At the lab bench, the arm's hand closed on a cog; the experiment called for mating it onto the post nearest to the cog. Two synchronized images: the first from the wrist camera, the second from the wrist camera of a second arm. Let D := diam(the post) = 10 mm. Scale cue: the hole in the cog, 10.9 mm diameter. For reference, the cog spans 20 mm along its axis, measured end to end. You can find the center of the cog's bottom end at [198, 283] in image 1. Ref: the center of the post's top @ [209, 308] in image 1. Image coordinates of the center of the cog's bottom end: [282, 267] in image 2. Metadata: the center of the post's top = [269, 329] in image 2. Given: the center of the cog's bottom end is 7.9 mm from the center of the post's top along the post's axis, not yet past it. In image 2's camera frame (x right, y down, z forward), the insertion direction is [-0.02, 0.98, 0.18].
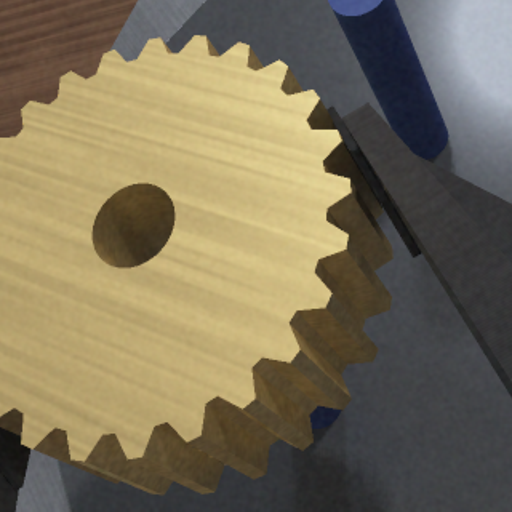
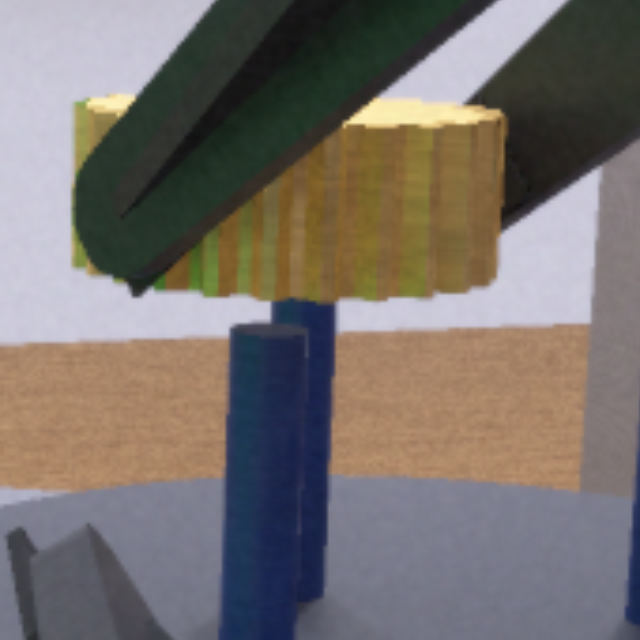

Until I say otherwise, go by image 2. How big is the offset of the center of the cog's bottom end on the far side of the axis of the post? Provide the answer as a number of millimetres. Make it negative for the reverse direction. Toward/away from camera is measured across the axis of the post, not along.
1.1
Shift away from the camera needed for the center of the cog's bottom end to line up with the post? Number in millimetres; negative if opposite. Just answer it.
-1.1
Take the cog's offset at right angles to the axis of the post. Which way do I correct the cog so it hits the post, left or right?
left
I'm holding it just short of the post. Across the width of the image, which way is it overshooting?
To the right.
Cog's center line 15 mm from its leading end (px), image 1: [151, 241]
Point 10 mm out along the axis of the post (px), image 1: [181, 283]
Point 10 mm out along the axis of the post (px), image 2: [272, 251]
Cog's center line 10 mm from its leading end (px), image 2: [285, 188]
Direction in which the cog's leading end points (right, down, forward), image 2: [-0.02, 0.98, 0.18]
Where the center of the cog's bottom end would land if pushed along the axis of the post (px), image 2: [279, 328]
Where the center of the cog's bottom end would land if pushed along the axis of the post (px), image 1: [220, 302]
